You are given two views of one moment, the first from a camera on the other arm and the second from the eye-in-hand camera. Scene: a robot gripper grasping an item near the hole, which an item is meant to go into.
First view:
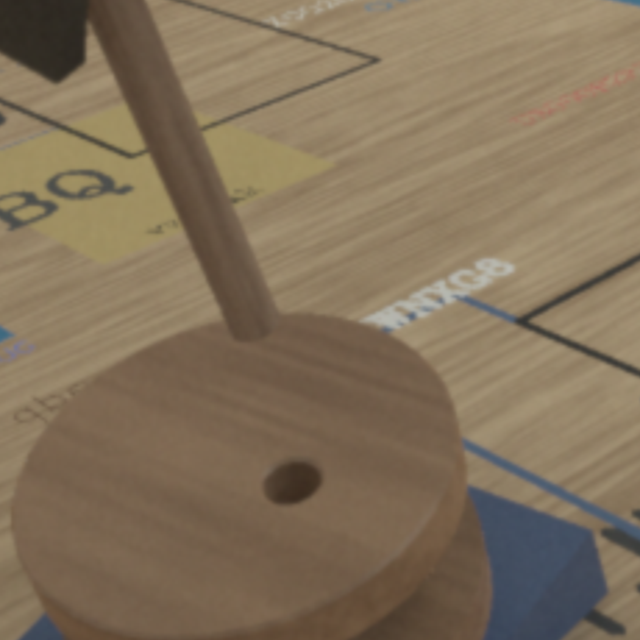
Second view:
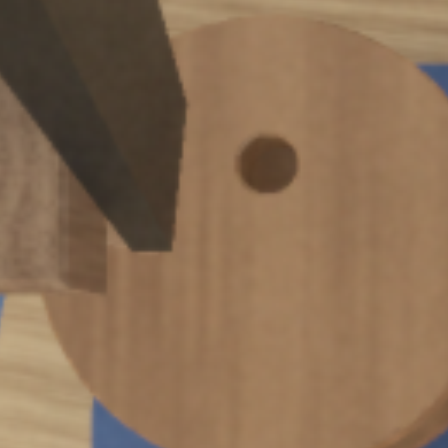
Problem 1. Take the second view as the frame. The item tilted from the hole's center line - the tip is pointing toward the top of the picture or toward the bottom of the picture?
up

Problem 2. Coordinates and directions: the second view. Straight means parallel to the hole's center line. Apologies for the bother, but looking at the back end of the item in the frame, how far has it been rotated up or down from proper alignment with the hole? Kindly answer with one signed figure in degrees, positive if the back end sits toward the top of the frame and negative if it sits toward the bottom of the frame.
-5.3°

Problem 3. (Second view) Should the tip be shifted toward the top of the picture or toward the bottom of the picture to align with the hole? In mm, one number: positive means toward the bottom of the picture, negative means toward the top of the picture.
-8.4

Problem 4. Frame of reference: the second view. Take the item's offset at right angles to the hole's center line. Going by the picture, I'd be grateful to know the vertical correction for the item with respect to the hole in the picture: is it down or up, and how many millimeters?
Up, 8.4 mm

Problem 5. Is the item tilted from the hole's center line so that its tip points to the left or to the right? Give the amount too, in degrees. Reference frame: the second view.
2.6° left

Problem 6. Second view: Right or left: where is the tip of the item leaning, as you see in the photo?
left
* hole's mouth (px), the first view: [290, 480]
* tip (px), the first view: [255, 325]
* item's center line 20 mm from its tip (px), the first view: [184, 163]
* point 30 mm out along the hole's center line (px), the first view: [214, 239]
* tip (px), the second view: [148, 226]
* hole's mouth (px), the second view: [267, 163]
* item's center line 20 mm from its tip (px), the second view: [87, 205]
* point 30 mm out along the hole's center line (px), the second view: [187, 85]
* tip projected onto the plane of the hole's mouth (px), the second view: [178, 245]
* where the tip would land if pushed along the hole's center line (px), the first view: [279, 401]
